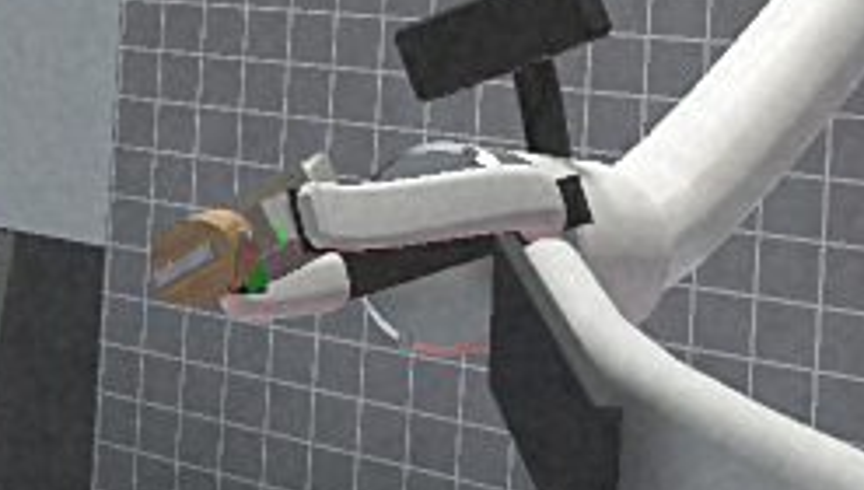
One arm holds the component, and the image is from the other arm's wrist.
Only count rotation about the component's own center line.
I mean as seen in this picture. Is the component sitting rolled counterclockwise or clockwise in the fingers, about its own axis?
counterclockwise
